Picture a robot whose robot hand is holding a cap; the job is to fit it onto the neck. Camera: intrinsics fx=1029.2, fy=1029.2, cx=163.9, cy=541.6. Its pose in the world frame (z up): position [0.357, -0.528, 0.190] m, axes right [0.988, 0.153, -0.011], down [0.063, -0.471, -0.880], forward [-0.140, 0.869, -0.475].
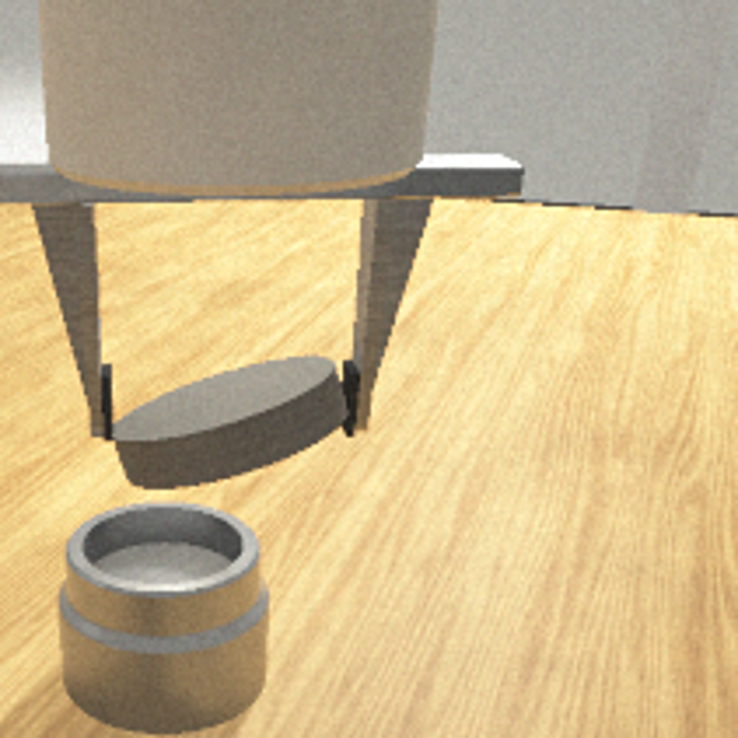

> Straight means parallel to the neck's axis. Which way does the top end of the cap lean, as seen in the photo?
Left

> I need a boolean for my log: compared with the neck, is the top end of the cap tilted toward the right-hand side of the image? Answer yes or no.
no

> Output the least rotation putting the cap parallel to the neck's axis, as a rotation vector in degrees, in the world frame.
[5, 18, 0]

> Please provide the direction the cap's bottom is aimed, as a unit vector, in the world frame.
[0.31, -0.09, -0.95]

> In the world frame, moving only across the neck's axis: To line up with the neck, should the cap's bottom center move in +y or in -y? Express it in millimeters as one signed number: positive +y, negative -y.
-3.0

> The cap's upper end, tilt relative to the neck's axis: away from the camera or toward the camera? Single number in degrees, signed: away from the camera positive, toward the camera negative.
7.8

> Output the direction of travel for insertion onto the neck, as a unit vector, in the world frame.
[0.00, 0.00, -1.00]
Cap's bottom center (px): (234, 442)
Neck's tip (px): (162, 542)
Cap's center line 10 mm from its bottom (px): (222, 402)
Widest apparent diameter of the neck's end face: 189 px
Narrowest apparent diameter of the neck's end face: 90 px
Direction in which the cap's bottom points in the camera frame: [0.30, 0.90, 0.33]
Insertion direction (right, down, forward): [0.01, 0.88, 0.48]
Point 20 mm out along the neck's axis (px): (161, 468)
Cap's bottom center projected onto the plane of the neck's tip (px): (232, 541)
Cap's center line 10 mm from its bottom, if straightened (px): (235, 402)
